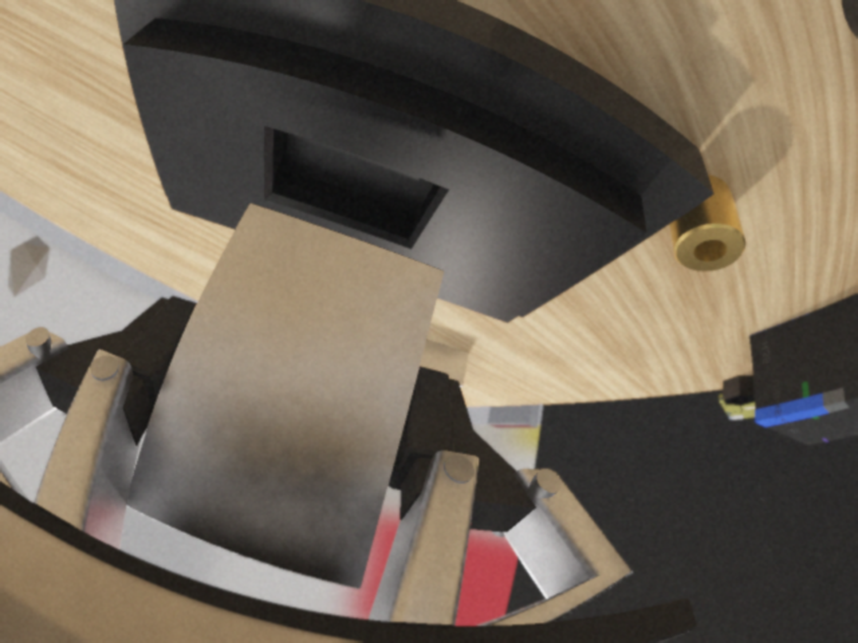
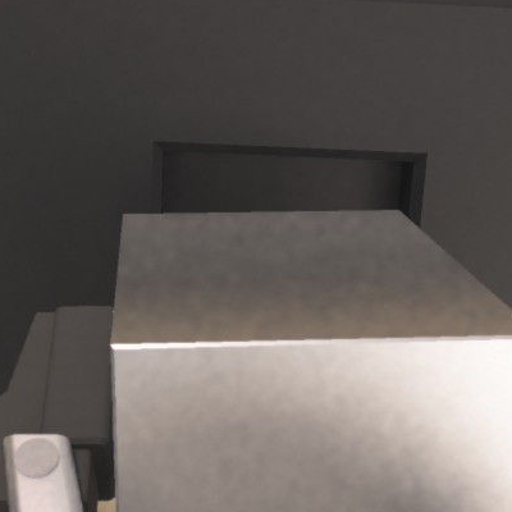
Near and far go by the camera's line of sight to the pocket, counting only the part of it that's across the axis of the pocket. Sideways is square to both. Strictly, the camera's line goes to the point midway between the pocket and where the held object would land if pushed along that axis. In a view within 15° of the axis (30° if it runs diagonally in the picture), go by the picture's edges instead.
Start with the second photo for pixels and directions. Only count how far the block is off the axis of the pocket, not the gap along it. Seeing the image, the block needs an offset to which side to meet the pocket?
The right

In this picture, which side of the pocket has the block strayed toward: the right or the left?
It has strayed toward the left.

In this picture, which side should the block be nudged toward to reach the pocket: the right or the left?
It should be nudged toward the right.

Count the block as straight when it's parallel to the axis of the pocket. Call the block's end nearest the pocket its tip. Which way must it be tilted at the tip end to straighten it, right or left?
right

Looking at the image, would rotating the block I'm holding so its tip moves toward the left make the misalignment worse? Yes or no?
Yes

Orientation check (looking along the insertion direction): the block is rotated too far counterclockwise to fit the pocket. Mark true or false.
True

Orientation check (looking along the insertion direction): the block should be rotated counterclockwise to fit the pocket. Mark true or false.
False

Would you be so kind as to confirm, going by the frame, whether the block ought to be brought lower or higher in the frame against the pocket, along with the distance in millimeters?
Higher, 3.6 mm
